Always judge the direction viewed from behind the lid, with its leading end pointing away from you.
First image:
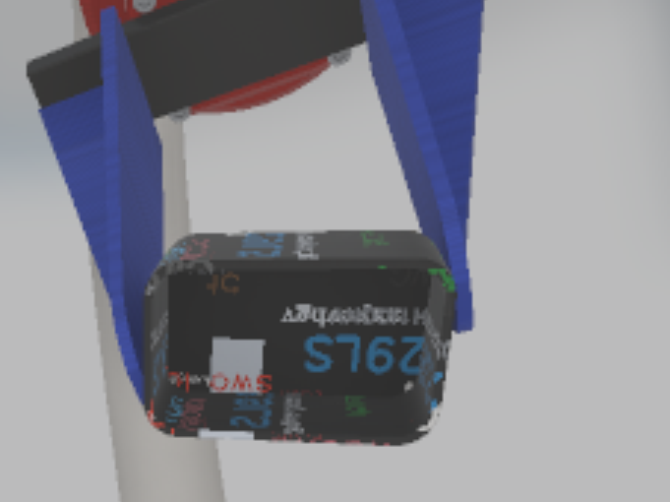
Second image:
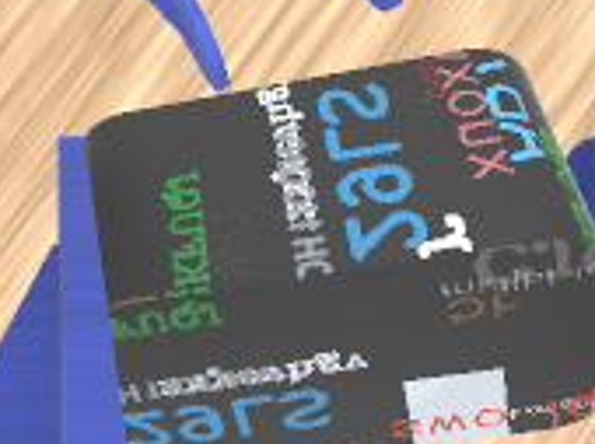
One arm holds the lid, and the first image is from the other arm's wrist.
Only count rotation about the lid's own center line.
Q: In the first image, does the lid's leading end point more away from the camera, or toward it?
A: Toward

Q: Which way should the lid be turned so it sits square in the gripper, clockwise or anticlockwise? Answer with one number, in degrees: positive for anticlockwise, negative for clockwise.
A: -16

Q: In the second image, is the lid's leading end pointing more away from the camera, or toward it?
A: Away
